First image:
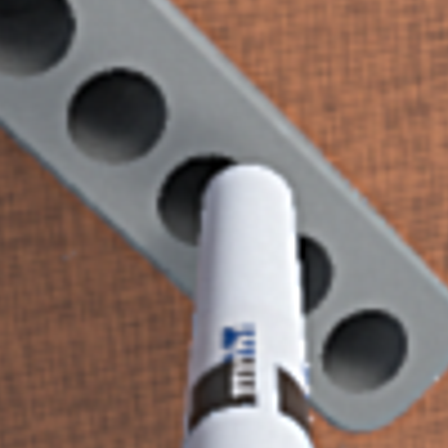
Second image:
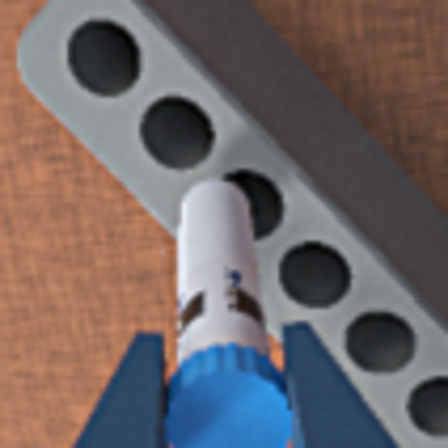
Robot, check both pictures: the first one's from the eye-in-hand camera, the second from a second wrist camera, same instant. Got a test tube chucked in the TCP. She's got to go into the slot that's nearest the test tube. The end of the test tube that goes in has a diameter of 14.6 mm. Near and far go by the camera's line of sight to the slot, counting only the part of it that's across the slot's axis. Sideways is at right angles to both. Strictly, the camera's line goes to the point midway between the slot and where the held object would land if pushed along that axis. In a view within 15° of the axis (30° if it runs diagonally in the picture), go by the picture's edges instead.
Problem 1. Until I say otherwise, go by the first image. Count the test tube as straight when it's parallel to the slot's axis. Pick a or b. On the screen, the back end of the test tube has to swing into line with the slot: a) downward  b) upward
b
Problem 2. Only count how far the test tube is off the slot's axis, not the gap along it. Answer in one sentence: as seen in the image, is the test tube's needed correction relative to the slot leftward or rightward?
Its needed correction is leftward.
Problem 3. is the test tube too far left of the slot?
no
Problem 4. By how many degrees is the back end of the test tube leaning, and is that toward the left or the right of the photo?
14°, toward the left.
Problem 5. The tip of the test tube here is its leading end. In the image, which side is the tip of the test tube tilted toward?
Right
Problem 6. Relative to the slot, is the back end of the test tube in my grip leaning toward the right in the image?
No
